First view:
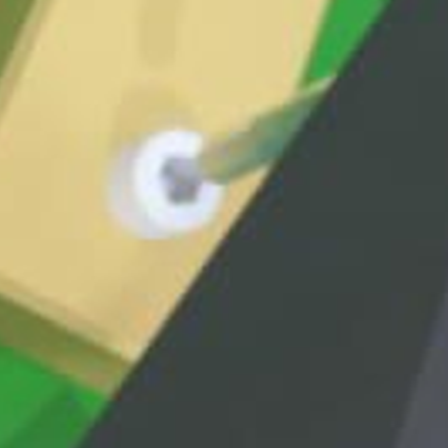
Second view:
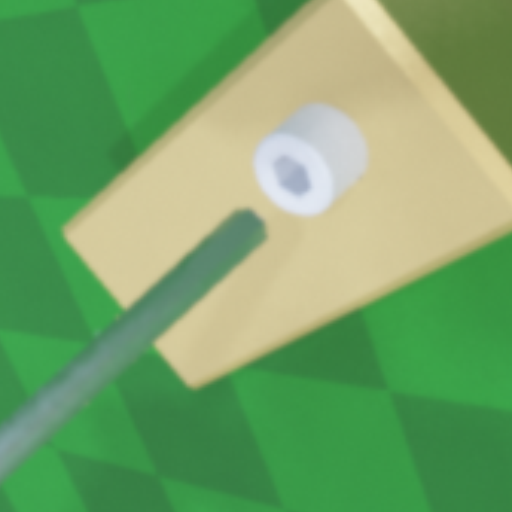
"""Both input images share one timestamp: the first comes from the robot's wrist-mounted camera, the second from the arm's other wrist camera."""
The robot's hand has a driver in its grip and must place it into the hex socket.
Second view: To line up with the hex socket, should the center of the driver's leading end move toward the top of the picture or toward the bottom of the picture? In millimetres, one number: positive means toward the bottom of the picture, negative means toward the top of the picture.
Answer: -1.1
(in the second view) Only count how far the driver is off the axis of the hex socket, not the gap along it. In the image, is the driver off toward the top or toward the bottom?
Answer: Bottom
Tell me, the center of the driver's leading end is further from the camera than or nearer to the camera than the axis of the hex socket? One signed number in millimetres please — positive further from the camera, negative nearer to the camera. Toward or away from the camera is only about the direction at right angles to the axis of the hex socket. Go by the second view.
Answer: -0.2
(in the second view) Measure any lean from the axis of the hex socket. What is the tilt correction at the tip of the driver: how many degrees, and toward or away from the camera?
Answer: 6° away from the camera
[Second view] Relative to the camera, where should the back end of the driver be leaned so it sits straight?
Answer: Toward the camera
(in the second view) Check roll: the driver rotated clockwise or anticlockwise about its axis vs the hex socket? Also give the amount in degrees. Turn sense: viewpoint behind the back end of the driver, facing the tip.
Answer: Clockwise, 17 degrees
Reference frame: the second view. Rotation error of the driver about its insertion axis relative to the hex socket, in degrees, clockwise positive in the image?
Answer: +17
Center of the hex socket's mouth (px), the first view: (181, 178)
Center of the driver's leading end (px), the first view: (212, 163)
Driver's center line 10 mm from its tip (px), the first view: (272, 134)
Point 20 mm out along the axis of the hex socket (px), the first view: (299, 142)
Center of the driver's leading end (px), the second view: (253, 222)
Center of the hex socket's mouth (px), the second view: (290, 177)
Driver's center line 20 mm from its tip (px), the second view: (122, 342)
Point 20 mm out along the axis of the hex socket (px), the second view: (165, 286)
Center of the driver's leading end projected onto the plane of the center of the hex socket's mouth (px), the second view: (297, 183)
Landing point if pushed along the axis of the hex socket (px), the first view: (172, 176)
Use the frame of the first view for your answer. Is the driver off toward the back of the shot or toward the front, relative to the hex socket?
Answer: Toward the front
